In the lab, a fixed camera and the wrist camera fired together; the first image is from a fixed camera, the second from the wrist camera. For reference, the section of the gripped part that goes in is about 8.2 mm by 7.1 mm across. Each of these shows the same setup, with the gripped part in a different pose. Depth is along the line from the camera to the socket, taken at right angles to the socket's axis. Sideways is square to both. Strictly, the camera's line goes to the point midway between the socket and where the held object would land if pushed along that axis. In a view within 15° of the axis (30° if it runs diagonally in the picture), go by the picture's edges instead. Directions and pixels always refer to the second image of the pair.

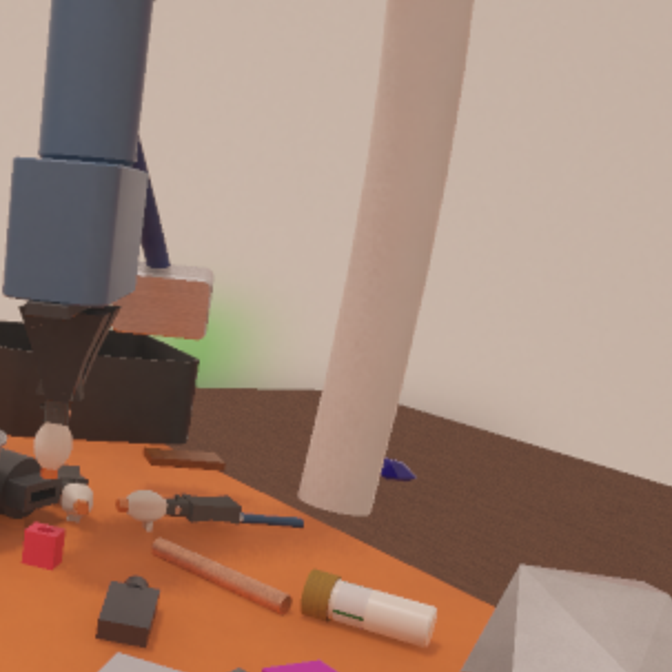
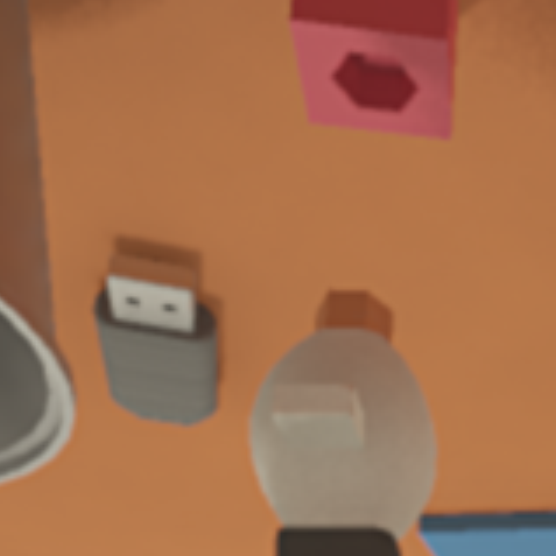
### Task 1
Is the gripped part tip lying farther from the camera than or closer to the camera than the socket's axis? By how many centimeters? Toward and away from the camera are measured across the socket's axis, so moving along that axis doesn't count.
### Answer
0.23 cm farther

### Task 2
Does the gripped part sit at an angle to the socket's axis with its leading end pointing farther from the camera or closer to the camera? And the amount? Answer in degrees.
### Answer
1° farther

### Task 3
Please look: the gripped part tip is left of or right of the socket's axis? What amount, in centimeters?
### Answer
0.04 cm left
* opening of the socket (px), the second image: (375, 83)

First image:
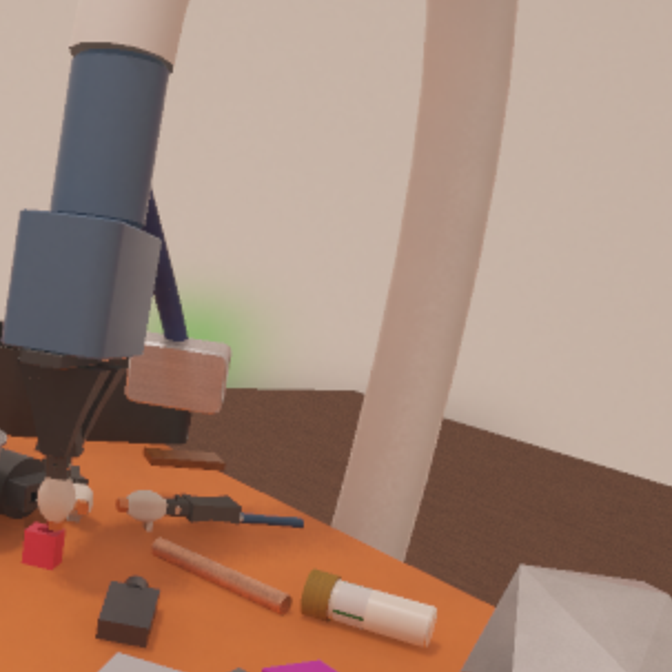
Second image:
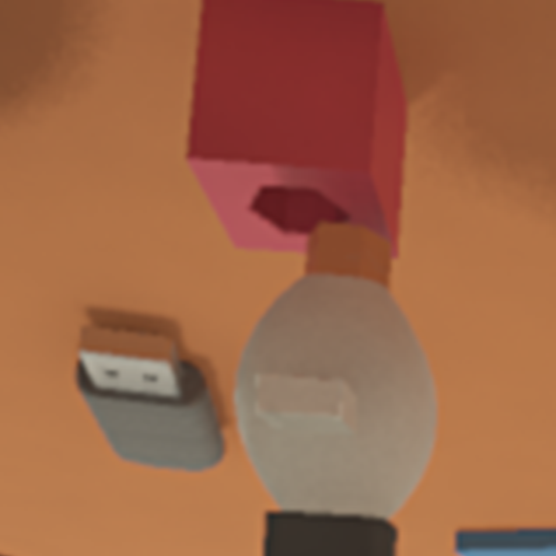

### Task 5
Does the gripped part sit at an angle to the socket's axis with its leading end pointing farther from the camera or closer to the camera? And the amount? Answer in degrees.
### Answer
8° closer

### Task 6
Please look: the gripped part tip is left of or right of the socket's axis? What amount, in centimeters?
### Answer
0.48 cm right
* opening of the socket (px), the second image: (299, 212)

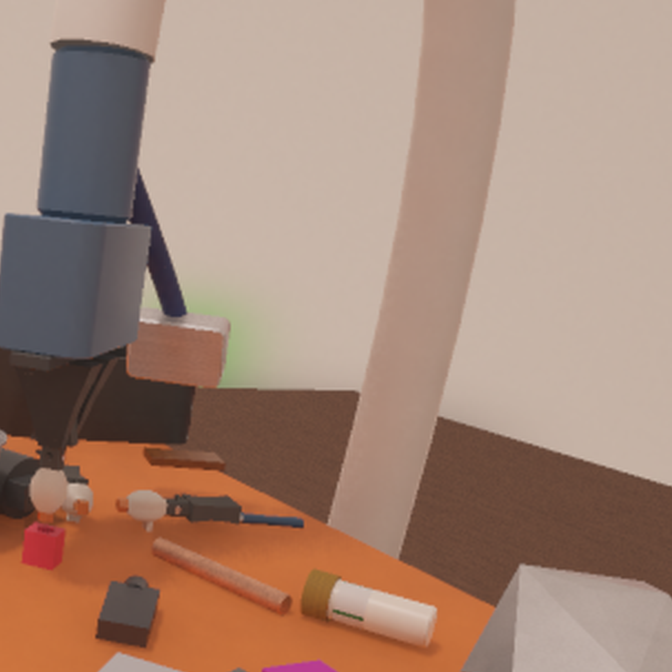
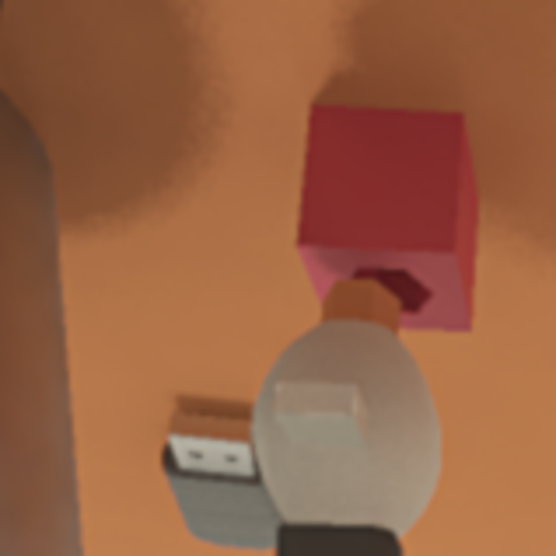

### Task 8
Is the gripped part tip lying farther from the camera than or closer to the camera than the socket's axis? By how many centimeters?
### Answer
0.32 cm closer

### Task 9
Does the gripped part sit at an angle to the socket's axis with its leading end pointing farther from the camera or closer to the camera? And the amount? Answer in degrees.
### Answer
0°

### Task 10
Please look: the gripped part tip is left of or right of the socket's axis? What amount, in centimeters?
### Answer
0.27 cm left
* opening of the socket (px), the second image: (389, 291)

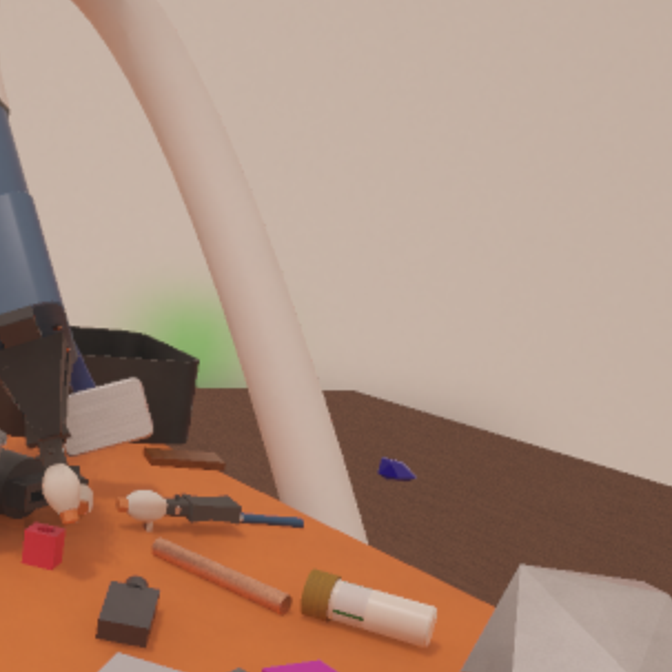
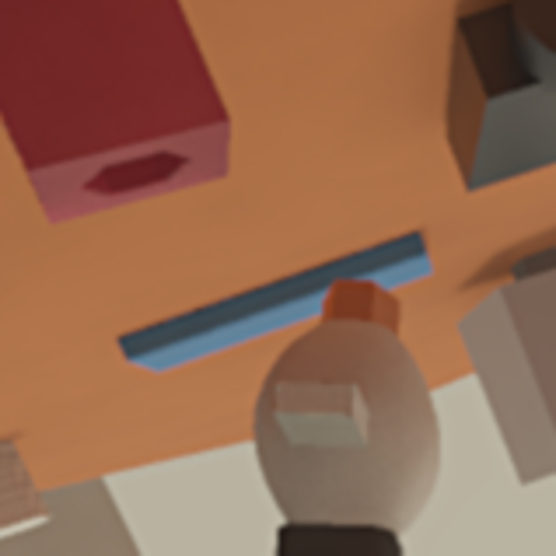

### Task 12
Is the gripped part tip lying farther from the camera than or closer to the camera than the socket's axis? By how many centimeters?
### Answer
1.89 cm farther

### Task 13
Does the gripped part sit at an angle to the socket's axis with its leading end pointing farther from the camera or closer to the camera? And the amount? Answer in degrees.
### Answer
25° farther

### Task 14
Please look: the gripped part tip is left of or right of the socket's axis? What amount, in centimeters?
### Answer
1.48 cm right
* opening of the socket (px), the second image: (137, 174)

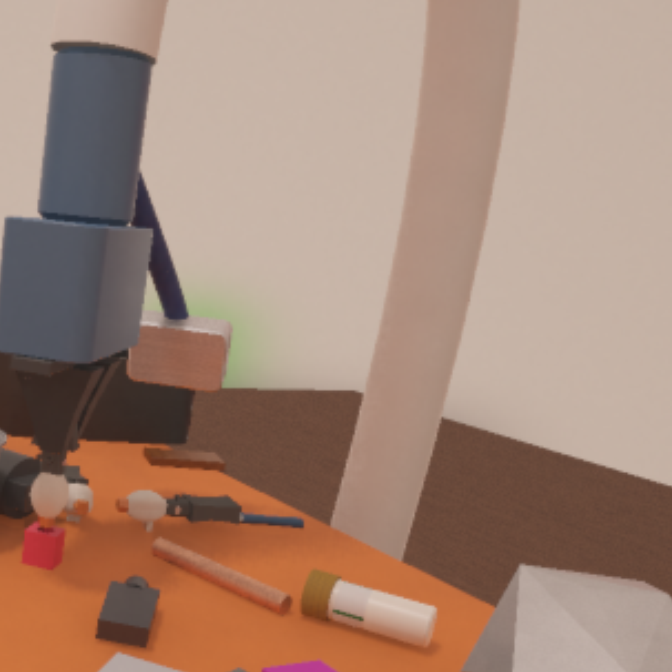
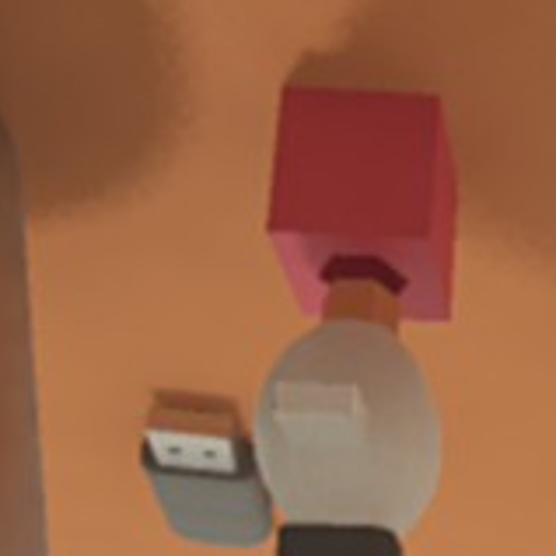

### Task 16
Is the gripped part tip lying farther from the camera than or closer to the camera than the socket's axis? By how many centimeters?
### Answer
0.00 cm

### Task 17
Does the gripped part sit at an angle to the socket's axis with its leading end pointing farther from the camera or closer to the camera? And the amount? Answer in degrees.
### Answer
0°

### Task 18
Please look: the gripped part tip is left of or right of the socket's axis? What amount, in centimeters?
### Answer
0.00 cm
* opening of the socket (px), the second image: (363, 279)

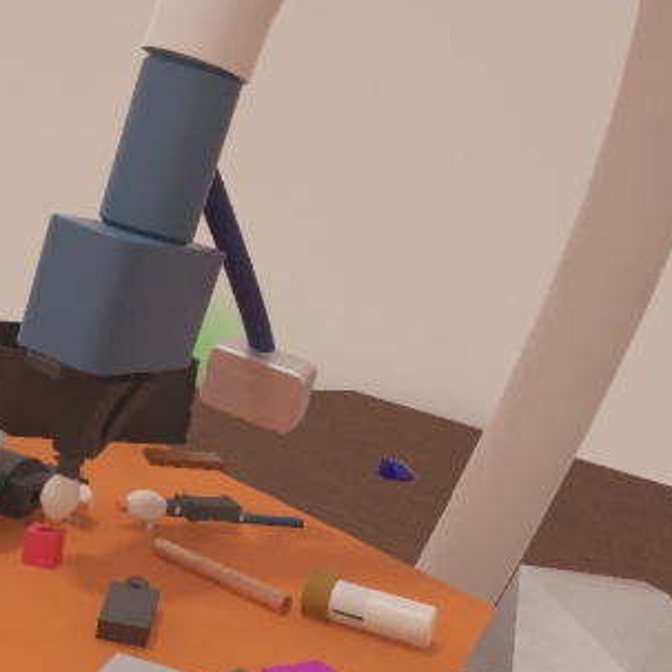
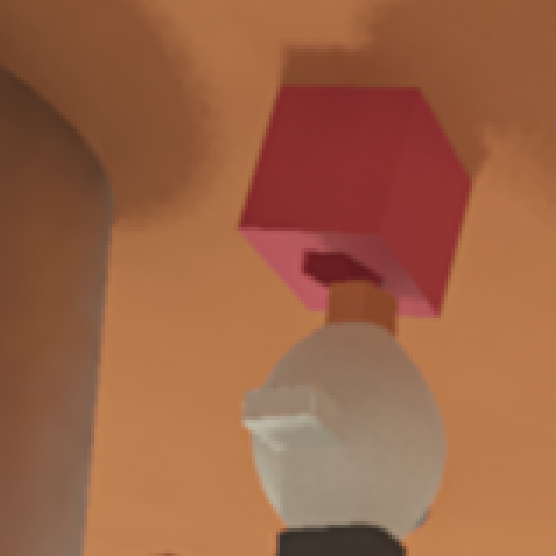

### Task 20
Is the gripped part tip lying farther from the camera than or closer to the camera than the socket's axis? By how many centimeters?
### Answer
0.16 cm closer

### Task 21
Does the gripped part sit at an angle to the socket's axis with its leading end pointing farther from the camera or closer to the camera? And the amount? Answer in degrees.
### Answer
5° farther

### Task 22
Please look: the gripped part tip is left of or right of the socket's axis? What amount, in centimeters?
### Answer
0.27 cm right
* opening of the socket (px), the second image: (342, 275)
